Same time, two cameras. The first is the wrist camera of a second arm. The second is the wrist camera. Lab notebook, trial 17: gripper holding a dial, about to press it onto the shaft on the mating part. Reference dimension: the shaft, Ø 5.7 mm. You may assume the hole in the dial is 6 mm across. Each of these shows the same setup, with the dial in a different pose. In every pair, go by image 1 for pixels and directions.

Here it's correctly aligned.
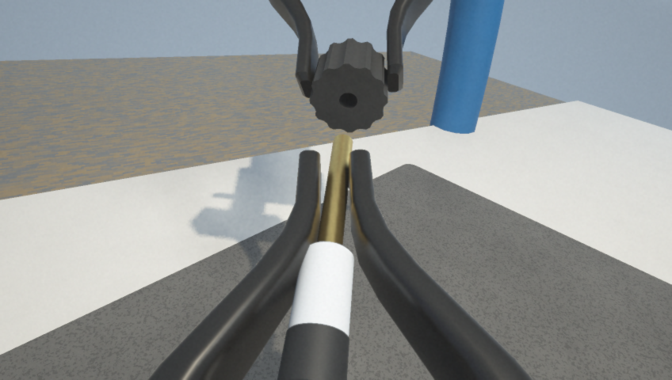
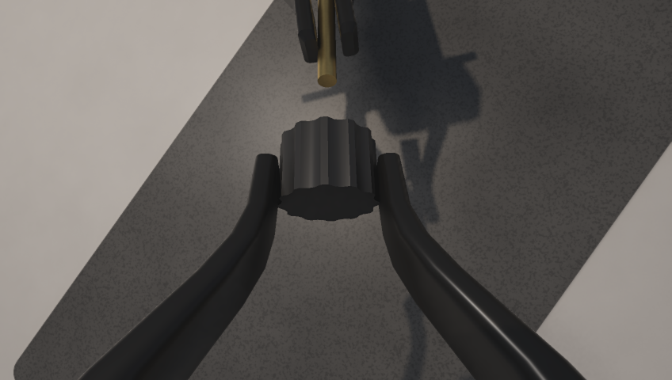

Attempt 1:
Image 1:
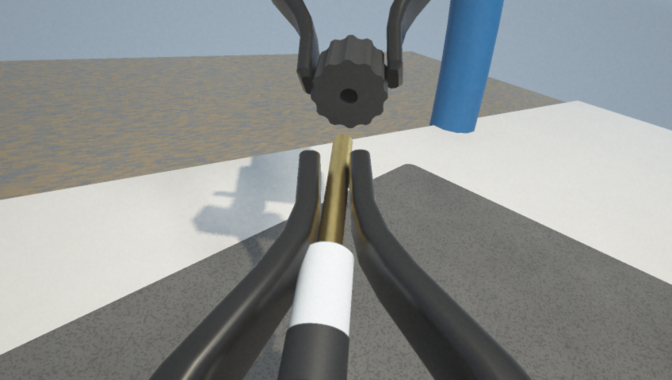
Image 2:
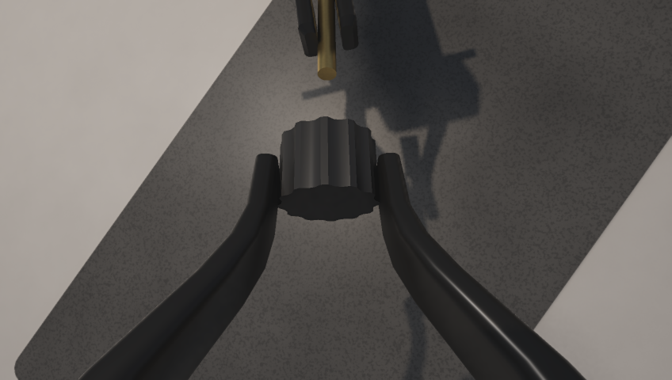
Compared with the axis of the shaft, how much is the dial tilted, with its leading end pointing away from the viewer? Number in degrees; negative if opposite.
0
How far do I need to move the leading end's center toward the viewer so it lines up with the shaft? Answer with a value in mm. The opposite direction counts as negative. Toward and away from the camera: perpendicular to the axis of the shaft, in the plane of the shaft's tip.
0.0
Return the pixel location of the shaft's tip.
(342, 142)
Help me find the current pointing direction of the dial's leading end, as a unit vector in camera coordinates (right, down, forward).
[-0.09, 0.72, -0.69]
